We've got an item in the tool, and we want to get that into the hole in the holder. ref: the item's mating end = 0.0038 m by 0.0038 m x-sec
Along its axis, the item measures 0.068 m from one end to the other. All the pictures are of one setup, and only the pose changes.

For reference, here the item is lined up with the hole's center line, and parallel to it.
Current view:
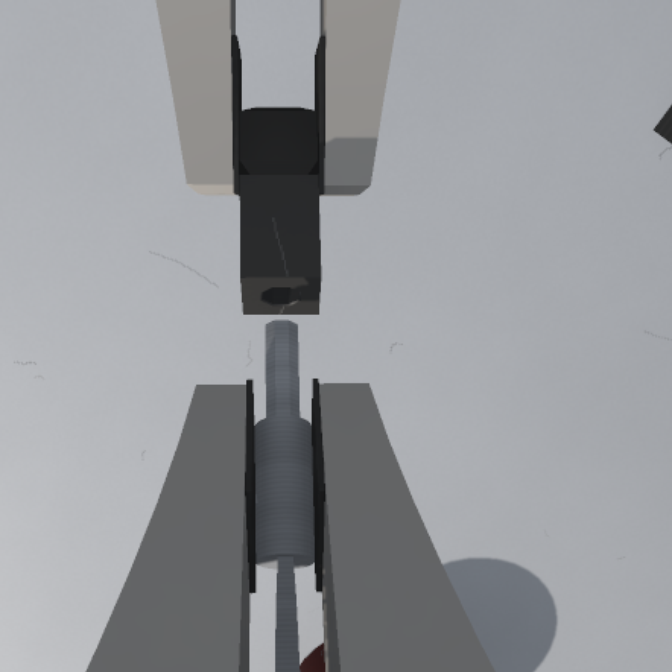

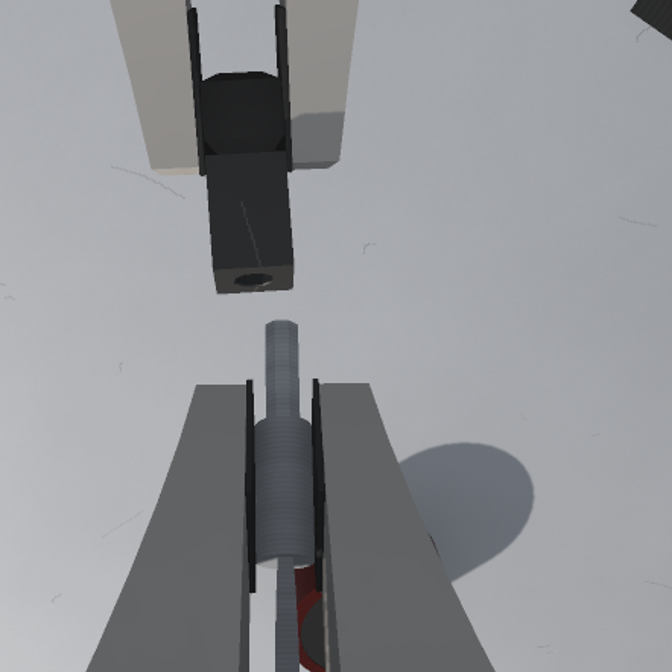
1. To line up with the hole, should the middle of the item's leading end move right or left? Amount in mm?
2.7 mm left
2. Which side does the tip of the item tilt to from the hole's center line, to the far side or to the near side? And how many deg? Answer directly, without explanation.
10.8 degrees to the far side
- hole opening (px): (254, 280)
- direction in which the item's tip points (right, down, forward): [-0.03, -0.96, 0.29]
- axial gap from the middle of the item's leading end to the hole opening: 5.8 mm

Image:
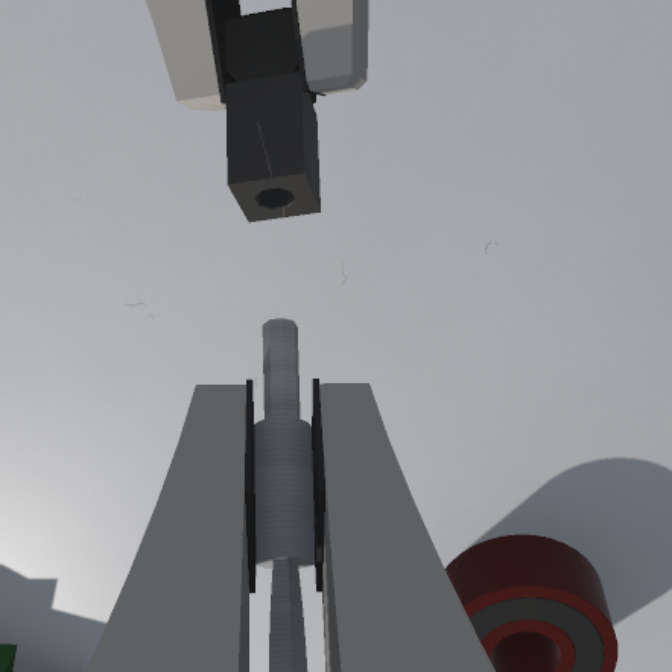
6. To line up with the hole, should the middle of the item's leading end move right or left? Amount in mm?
0.1 mm left
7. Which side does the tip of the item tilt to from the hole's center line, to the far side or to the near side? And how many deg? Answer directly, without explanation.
0.0 degrees
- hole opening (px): (275, 198)
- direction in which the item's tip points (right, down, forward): [-0.03, -0.97, 0.25]
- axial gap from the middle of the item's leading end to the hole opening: 16.1 mm
